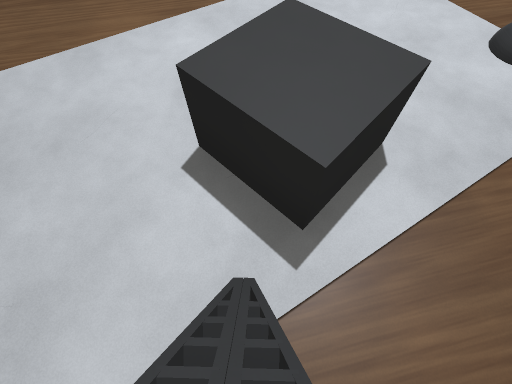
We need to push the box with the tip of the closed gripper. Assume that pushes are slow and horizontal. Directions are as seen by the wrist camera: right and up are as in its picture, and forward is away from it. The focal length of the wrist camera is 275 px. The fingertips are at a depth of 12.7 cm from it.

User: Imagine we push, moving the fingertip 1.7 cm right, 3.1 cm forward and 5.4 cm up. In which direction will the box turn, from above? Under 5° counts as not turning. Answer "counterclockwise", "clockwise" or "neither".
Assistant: neither
